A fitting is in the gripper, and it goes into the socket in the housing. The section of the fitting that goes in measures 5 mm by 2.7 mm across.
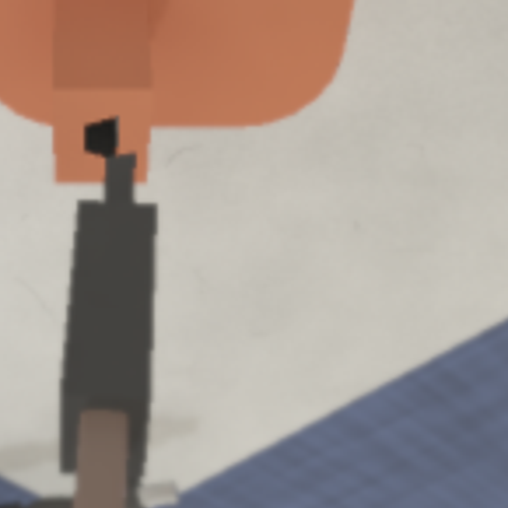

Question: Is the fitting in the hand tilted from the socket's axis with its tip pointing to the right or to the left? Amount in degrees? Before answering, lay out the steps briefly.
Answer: Tip at (120, 170)
30 mm back along its center line: (102, 460)
If it were straight, that would be at (132, 452)
The difference has a component of 30.7 px to the left
At about 13.94 px/mm, that's 30.7 / 13.94 = 2.2 mm
Its rear end leans asin(2.2 / 30) = 4° that way, so its tip points to the right
Final answer: 4 degrees right
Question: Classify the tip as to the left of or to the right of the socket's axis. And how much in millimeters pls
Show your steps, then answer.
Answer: Tip at (120, 170), socket at (101, 138)
Gap along the axis ≈ 8.2 mm
Pushed straight in, it lands at (117, 111)
Its miss has a component of 17.2 px to the right
Scale that way ≈ 10.49 px/mm
Offset = 17.2 / 10.49 = 1.6 mm
Final answer: 1.6 mm right
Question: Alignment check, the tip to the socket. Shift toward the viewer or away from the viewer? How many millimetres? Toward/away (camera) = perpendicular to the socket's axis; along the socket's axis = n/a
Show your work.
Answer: Tip at (120, 170), socket at (101, 138)
Gap along the axis ≈ 8.2 mm
Pushed straight in, it lands at (117, 111)
Its miss has a component of 26.0 px toward the viewer
Scale that way ≈ 8.09 px/mm
Offset = 26.0 / 8.09 = 3.2 mm
Final answer: 3.2 mm away
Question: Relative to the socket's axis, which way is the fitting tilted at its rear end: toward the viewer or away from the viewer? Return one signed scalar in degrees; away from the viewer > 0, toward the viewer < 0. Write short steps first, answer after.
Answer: If it were straight, the fitting would be seen about 42° from end-on
It's seen about 44° from end-on
Its rear end leans 44 - 42 = 2° away from the viewer, so its tip points toward the viewer
Final answer: 2
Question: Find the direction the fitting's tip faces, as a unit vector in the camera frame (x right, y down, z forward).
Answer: [0.07, -0.75, 0.66]
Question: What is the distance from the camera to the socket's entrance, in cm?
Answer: 11.1 cm
